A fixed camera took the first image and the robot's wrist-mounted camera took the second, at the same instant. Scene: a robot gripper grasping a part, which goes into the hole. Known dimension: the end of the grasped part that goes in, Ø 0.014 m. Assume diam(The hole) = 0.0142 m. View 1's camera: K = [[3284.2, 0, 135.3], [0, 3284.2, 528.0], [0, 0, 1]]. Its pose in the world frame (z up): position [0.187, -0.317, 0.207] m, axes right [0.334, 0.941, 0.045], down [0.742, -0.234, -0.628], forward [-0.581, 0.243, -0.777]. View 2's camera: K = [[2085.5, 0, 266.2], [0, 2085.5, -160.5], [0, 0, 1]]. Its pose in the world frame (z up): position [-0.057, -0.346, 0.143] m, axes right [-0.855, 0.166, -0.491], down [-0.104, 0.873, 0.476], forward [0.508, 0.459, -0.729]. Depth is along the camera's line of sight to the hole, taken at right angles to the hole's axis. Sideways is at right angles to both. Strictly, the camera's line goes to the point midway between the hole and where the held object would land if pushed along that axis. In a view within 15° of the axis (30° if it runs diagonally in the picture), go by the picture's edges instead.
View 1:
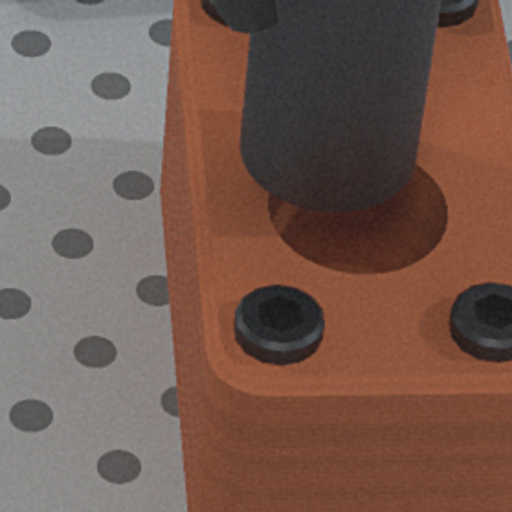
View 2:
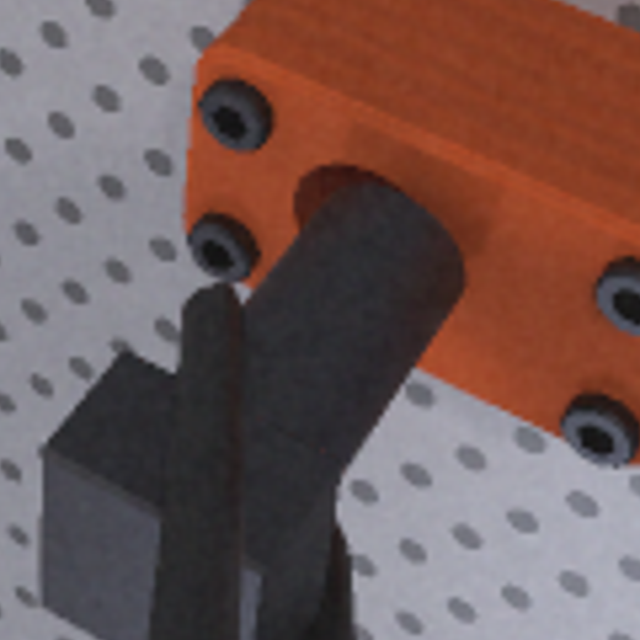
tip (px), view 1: (328, 148)
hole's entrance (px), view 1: (358, 208)
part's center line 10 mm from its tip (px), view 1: (339, 54)
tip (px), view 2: (390, 251)
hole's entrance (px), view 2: (365, 231)
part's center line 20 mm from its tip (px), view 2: (274, 412)
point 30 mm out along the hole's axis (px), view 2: (184, 473)
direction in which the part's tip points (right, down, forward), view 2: [0.49, -0.48, 0.73]
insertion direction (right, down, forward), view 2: [0.49, -0.48, 0.73]
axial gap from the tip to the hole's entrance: 3.0 mm
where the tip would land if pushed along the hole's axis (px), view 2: (406, 230)
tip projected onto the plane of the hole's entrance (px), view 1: (324, 175)
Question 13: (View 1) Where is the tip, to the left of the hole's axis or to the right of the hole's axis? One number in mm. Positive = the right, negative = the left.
-2.9
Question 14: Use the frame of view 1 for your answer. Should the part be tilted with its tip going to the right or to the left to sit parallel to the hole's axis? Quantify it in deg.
0 deg
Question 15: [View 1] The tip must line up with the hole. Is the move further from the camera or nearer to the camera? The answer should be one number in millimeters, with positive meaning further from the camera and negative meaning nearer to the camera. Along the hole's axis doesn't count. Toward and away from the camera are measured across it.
-3.2
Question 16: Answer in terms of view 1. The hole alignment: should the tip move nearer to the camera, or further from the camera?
nearer
